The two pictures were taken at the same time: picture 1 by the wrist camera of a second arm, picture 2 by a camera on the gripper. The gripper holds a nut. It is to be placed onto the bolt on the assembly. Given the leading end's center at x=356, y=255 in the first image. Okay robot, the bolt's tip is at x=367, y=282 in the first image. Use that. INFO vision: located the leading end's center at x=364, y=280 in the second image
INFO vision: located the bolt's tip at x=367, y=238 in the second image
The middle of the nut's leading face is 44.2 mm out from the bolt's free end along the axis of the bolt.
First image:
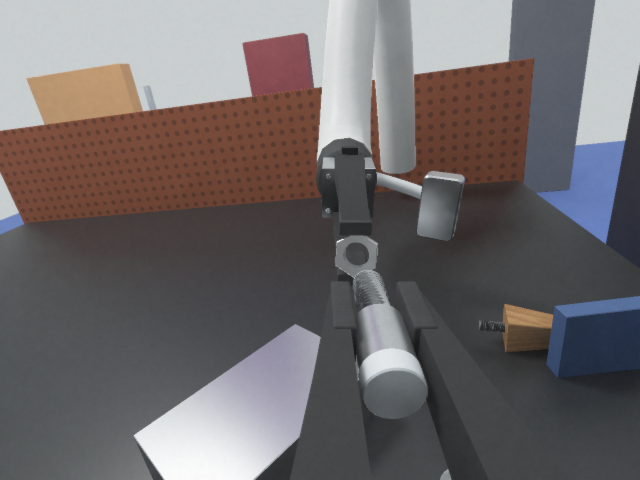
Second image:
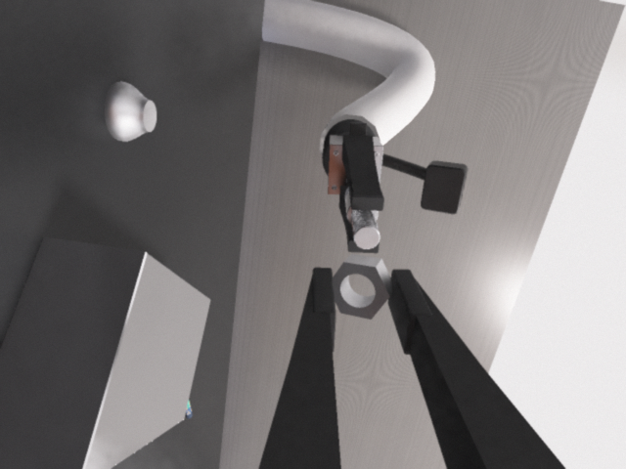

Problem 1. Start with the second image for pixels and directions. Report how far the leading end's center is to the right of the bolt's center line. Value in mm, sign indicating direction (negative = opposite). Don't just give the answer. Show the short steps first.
Leading end at x=364, y=280, bolt at x=367, y=238
Gap along the axis ≈ 44.2 mm
Pushed straight on, it lands at x=358, y=240
Its miss has a component of 8.5 px to the left
Scale that way ≈ 1.69 px/mm
Offset = 8.5 / 1.69 = 5.0 mm
Answer: -5.0
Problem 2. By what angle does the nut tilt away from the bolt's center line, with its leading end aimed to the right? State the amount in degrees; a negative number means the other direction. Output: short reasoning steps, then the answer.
Leading end at x=364, y=280
10 mm back along its center line: x=359, y=288
If it were straight, that would be at x=366, y=292
The difference has a component of 6.0 px to the left
At about 2.16 px/mm, that's 6.0 / 2.16 = 2.8 mm
Its rear end leans asin(2.8 / 10) = 16° that way, so its leading end points to the right
Answer: 16
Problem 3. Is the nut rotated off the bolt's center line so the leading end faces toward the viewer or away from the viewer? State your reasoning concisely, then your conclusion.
Leading end at x=364, y=280
10 mm back along its center line: x=359, y=288
If it were straight, that would be at x=366, y=292
The difference has a component of 4.5 px toward the viewer
At about 1.79 px/mm, that's 4.5 / 1.79 = 2.5 mm
Its rear end leans asin(2.5 / 10) = 14° that way, so its leading end points away from the viewer
Answer: away
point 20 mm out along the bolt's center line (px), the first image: x=363, y=265
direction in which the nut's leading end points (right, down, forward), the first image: [-0.18, 0.05, -0.98]
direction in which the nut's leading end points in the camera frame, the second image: [0.37, -0.23, 0.90]
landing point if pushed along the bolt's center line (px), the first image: x=363, y=290
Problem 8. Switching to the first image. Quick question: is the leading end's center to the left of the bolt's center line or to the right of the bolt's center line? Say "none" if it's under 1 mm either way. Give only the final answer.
left
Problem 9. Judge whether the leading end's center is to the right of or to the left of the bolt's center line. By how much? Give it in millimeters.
2.9 mm left
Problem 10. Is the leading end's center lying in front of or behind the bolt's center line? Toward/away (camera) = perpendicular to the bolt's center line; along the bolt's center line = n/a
behind
